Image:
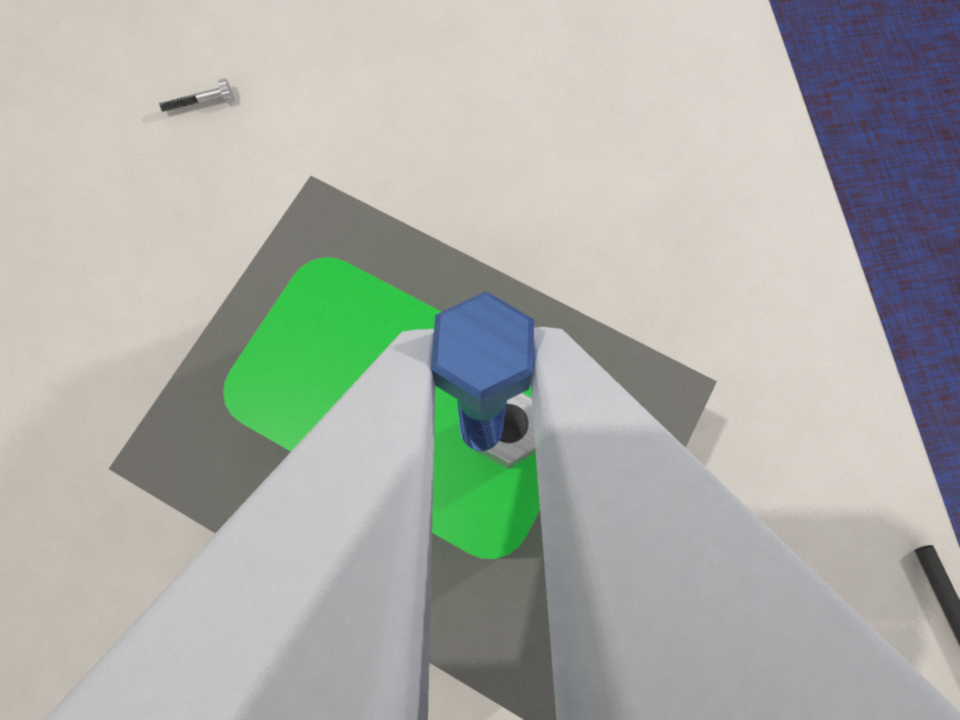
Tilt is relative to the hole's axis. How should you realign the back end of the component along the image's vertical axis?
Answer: Tilt it down

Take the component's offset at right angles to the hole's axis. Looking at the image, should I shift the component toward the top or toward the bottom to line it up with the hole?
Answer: Shift it toward the top of the image.

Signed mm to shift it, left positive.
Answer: -5.7 mm

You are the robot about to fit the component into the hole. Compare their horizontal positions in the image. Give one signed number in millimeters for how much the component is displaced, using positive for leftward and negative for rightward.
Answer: +5.7 mm
